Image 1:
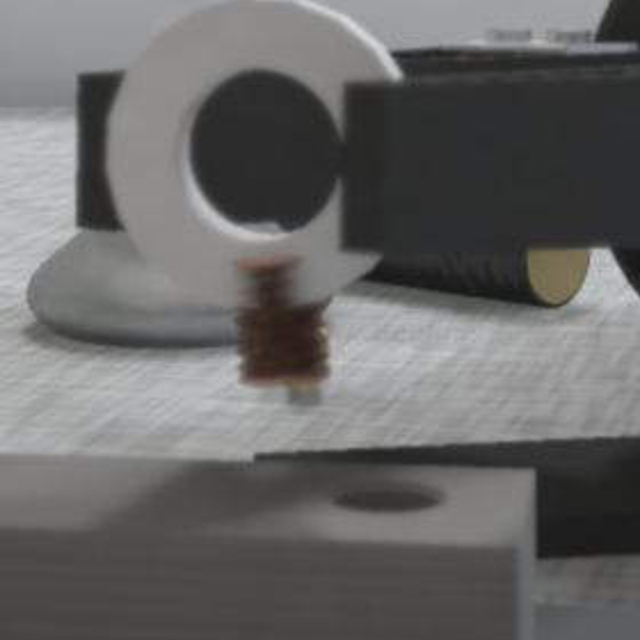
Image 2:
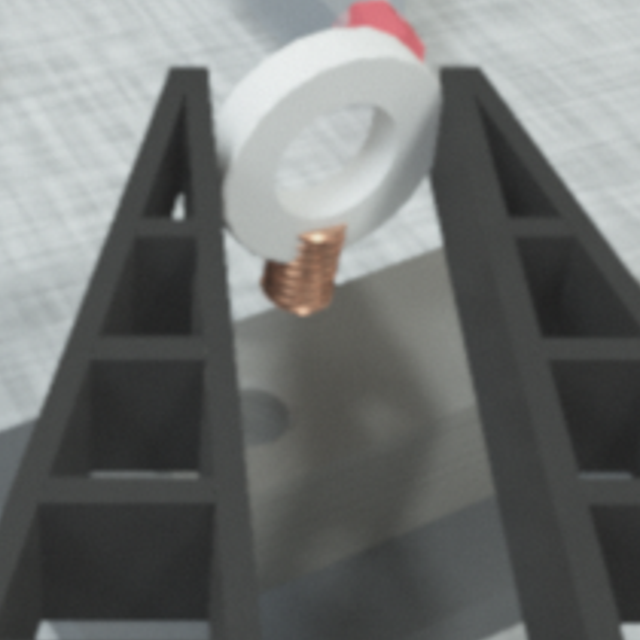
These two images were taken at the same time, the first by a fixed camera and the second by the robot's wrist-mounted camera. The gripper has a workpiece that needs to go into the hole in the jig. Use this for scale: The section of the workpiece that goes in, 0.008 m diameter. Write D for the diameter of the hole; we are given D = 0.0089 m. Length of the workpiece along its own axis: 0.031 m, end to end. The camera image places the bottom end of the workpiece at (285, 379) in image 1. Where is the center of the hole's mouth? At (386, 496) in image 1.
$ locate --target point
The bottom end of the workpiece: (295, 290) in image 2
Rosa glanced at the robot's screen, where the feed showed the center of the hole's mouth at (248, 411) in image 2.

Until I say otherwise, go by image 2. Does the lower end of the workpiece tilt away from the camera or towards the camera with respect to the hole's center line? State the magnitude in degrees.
0.0°

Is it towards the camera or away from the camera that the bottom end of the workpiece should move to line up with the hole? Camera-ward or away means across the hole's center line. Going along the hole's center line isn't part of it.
towards

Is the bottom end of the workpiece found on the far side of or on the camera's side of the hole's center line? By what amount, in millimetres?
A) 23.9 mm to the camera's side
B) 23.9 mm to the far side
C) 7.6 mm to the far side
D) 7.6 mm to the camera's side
C

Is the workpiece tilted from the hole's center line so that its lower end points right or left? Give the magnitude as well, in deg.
left, 6.1°

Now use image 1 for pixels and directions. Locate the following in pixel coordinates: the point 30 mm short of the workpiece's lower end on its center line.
(250, 15)

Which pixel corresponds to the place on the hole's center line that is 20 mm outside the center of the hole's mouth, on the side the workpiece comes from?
(383, 260)

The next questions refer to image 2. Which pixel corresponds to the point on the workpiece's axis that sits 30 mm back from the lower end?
(344, 54)

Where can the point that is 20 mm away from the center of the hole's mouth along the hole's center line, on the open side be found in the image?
(255, 263)

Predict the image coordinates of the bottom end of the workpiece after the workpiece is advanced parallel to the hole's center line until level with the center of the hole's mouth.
(290, 366)

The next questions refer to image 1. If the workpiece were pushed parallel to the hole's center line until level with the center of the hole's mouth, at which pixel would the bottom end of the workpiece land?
(287, 505)

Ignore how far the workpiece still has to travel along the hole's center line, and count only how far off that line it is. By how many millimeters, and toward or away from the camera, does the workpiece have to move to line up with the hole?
2.8 mm away from the camera.

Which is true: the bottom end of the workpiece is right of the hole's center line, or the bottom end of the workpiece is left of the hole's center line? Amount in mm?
left, 8.2 mm

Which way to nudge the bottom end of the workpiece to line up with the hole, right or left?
right
